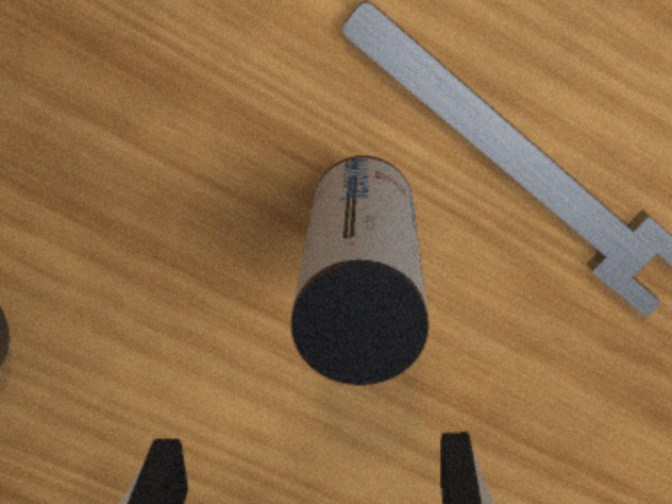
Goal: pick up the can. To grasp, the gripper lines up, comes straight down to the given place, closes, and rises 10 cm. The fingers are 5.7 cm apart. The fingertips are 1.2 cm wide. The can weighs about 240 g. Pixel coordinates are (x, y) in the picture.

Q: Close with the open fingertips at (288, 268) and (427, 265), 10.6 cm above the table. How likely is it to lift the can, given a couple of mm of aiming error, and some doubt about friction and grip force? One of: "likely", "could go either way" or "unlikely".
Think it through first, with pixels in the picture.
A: Way in: clear.
The fingers overlap it by 2.8 cm from their tips.
Width at the pads: 5.1 cm
Once gripped, the pads press on it about 15° from head-on.
Weight: about 240 g
Center of mass: (362, 254), 1.3 cm horizontally from the middle of where it's gripped
The pads can hold that.
Answer: likely
